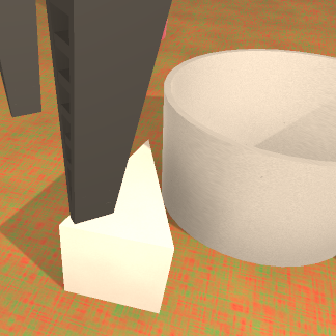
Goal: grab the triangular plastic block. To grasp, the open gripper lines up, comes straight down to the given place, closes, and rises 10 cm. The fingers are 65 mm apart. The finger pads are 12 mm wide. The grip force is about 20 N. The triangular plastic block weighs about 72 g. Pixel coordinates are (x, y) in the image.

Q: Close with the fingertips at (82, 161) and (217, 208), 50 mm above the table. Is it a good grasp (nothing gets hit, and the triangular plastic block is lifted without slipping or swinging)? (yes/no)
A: no
